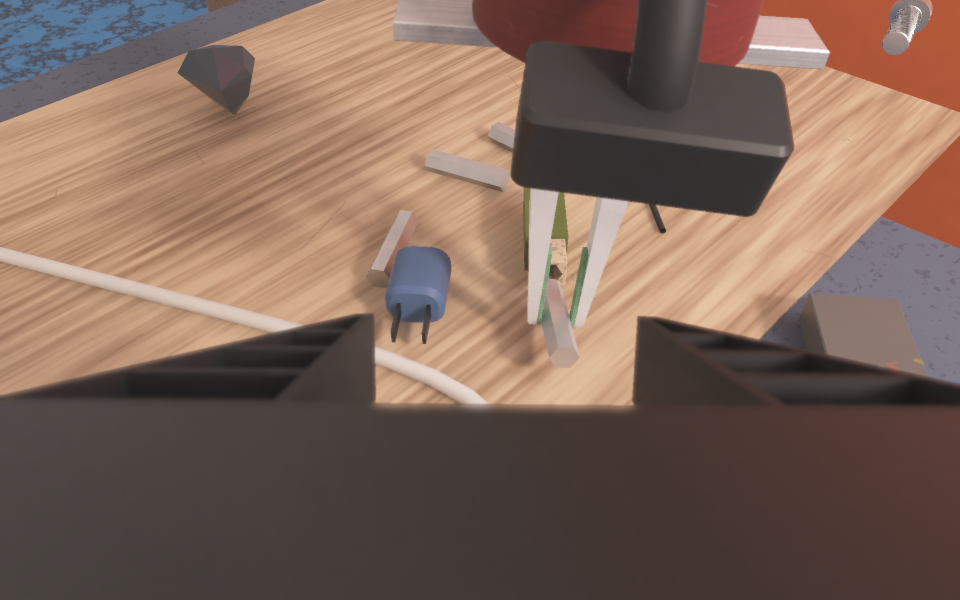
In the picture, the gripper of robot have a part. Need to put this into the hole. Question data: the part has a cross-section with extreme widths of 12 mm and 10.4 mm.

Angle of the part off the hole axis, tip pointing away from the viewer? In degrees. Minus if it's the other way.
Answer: 6

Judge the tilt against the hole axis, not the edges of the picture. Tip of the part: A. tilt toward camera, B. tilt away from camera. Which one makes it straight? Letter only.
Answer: A

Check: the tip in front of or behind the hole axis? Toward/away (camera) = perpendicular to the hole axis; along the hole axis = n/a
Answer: in front

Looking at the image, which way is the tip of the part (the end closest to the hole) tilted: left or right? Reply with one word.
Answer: left

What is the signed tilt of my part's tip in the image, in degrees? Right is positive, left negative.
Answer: -6°

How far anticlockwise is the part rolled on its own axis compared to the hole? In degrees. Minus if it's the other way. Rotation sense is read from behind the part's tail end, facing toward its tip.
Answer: -4

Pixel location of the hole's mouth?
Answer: (547, 274)

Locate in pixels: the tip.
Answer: (548, 289)

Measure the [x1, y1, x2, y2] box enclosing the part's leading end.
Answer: [535, 279, 561, 298]

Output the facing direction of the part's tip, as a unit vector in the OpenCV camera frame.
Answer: [-0.07, -0.60, 0.80]

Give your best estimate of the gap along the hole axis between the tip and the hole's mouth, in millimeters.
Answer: 10.8

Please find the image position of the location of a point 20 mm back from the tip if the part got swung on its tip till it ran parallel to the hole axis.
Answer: (550, 322)

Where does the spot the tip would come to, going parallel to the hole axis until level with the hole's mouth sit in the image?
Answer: (547, 272)
